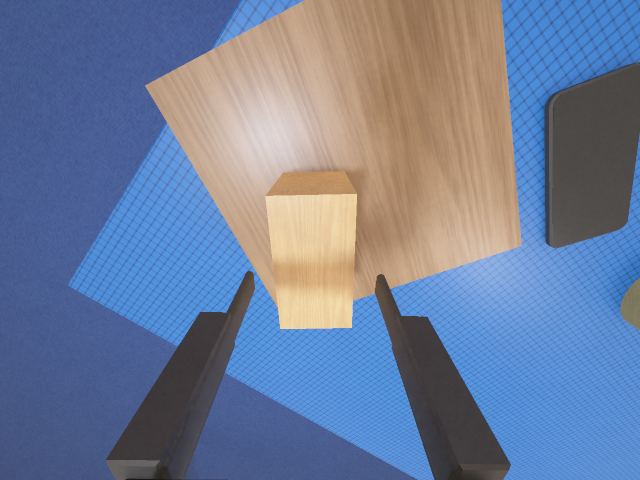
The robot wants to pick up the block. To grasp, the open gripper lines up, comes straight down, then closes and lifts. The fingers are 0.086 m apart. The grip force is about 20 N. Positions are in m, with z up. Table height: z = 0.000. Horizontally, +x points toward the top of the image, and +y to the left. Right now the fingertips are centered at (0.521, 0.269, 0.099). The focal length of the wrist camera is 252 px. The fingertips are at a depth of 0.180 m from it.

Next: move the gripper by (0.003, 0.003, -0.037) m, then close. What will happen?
It's held firmly, and lifts cleanly.

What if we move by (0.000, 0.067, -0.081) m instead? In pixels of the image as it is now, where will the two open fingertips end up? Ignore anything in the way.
(206, 235) and (292, 237)

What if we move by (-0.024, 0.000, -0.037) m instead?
(267, 280) and (364, 282)

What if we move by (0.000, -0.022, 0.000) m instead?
(285, 280) and (406, 283)

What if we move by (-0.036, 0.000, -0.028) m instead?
(266, 297) and (365, 299)

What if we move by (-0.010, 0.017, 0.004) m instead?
(230, 295) and (350, 298)

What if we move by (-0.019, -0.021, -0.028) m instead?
(289, 280) and (390, 283)

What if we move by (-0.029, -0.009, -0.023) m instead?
(276, 294) and (377, 296)

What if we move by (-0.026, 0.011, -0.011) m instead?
(247, 299) and (355, 302)
